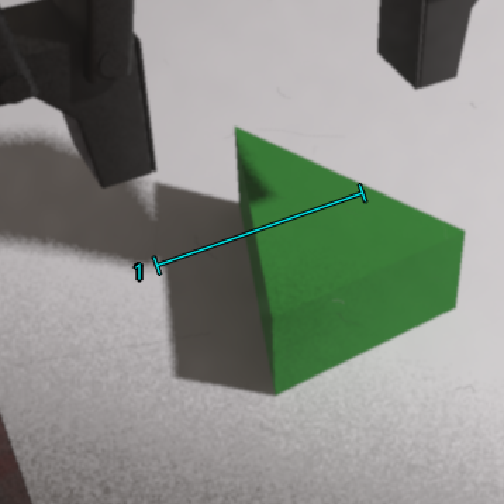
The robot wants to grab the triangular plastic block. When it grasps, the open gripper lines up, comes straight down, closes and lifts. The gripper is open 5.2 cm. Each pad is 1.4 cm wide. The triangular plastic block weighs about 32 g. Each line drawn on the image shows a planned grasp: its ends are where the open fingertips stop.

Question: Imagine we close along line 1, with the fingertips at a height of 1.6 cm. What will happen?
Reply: It's held firmly, and lifts cleanly.
